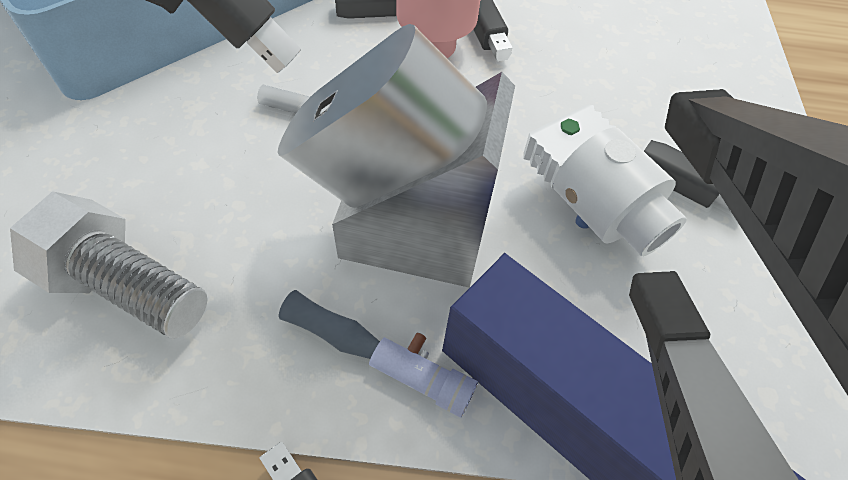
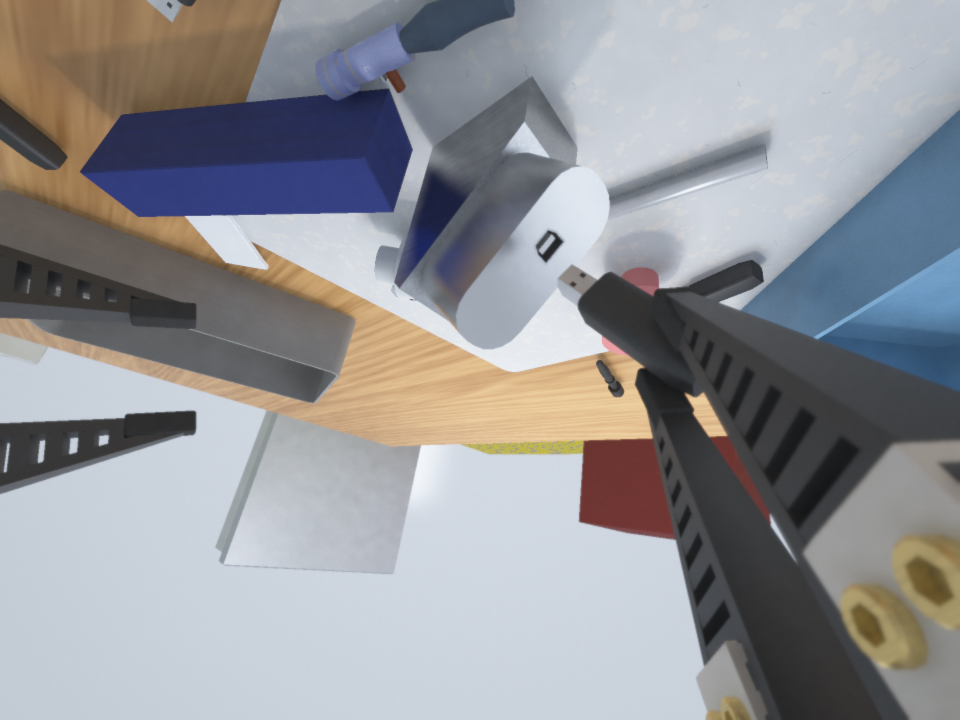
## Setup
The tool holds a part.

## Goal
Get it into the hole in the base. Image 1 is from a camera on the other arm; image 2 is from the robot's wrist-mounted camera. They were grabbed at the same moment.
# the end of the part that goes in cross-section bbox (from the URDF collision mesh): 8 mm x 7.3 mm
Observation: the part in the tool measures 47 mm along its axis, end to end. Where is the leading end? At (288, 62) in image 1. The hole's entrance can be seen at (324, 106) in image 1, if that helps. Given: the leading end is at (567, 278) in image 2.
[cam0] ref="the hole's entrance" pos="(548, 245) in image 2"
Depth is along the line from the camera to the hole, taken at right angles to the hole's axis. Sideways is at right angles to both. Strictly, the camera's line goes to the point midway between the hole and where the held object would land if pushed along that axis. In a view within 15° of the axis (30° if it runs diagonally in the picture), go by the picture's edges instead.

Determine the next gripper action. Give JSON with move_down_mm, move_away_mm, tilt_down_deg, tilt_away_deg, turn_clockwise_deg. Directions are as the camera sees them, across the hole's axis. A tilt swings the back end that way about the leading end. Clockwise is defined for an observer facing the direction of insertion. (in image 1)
{"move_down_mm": 3.4, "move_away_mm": 4.8, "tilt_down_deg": 6, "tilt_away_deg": -5, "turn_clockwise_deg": -9}
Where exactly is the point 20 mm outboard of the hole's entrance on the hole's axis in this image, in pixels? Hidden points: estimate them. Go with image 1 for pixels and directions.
(271, 63)
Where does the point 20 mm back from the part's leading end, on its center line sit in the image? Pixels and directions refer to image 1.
(234, 7)
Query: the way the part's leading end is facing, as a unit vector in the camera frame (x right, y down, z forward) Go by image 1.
[0.65, 0.62, 0.43]
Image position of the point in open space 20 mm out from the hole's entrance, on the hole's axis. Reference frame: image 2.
(588, 266)
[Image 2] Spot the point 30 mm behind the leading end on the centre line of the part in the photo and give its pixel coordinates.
(650, 333)
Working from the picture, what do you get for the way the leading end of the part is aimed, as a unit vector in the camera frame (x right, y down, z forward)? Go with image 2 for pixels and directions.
[-0.53, -0.58, 0.63]
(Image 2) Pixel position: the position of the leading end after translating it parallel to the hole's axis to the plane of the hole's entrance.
(535, 258)
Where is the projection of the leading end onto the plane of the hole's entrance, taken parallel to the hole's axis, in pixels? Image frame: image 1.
(334, 100)
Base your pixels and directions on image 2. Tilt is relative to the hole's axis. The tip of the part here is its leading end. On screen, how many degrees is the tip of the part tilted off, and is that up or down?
2°, up
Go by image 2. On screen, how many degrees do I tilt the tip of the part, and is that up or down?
2°, down
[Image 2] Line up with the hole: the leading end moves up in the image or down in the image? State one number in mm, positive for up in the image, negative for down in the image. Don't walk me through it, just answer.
5.5
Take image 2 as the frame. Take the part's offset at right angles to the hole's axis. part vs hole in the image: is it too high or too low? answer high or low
low
